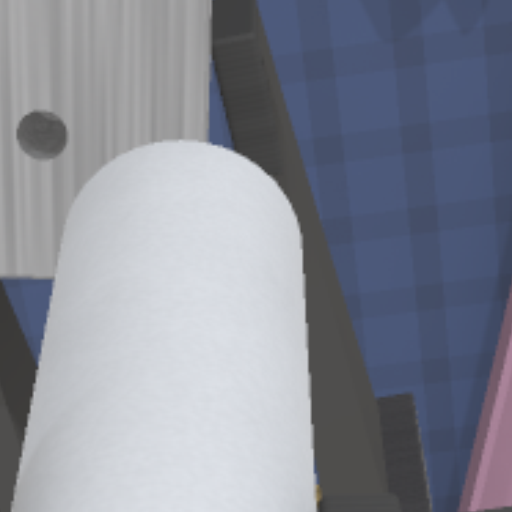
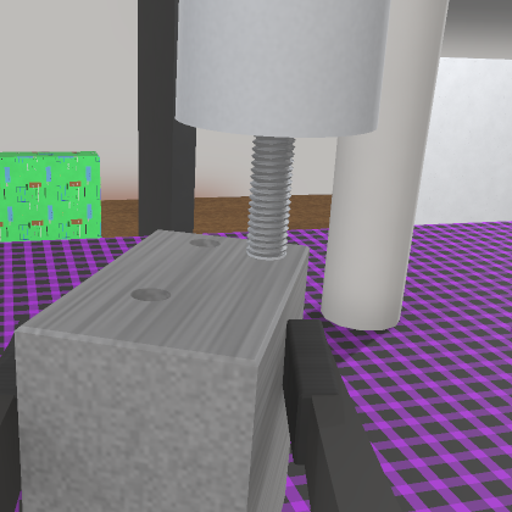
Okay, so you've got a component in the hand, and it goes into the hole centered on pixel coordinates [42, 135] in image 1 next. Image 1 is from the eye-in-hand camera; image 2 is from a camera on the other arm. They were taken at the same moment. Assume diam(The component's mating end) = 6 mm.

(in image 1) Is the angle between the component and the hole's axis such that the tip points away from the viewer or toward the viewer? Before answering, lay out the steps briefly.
If it were straight, the component would be seen about 18° from end-on
It's seen about 21° from end-on
Its back end leans 21 - 18 = 3° away from the viewer, so its tip points toward the viewer
Final answer: Toward
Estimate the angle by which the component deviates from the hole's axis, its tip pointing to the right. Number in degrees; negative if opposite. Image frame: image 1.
-1
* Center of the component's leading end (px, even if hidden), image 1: (186, 192)
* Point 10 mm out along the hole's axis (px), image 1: (33, 158)
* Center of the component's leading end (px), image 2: (266, 254)
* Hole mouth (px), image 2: (150, 294)
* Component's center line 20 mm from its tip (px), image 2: (275, 113)
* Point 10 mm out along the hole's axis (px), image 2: (152, 234)
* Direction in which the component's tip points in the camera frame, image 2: [-0.03, 0.92, 0.38]
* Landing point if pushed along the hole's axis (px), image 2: (261, 317)
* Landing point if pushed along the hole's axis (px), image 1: (187, 168)
